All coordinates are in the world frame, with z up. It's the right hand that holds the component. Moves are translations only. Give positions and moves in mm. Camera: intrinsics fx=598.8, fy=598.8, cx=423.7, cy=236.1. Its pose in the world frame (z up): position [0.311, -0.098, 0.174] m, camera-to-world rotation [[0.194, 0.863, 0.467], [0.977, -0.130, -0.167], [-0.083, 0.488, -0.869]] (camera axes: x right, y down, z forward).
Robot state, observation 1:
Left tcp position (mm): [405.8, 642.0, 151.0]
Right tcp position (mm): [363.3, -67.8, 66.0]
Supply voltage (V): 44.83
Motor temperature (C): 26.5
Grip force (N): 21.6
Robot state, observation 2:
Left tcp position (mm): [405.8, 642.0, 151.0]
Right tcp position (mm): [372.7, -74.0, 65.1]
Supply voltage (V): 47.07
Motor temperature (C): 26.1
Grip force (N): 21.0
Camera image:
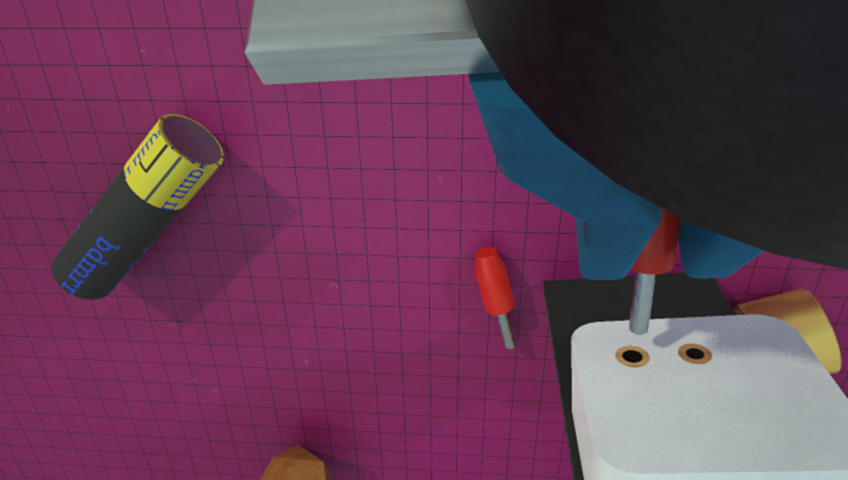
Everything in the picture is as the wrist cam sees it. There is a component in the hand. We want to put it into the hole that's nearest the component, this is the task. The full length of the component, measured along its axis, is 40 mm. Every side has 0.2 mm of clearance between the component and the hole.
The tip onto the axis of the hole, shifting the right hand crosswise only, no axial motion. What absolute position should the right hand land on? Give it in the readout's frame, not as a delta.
[372.6, -74.8, 64.6]
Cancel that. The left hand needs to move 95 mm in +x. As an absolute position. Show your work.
Now at [405.8, 642.0, 151.0]
Move by [95.0, 0.0, 0.0]
x: 405.8 + 95.0 = 500.8
y: 642.0 + 0.0 = 642.0
z: 151.0 + 0.0 = 151.0
Answer: [500.8, 642.0, 151.0]
